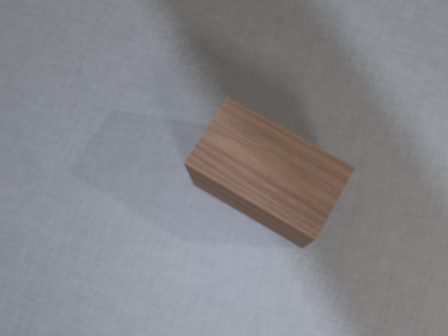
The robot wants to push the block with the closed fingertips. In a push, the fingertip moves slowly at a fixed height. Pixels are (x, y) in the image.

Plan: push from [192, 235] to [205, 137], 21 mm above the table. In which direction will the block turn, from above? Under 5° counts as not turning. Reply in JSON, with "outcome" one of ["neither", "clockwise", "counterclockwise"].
{"outcome": "clockwise"}

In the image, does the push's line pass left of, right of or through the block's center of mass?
Left of it

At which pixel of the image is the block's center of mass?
[266, 176]

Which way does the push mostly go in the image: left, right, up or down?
up
